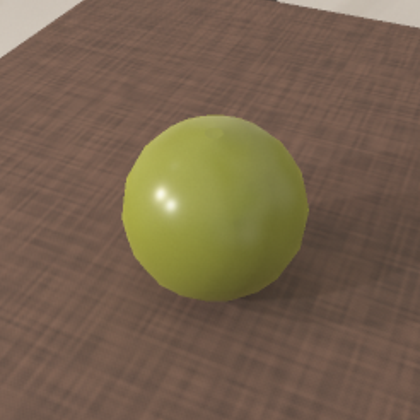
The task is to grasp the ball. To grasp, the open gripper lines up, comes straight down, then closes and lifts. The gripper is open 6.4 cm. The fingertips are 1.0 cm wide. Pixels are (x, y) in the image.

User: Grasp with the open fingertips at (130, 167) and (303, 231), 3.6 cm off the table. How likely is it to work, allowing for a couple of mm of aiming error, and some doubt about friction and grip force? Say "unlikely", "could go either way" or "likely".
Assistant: likely
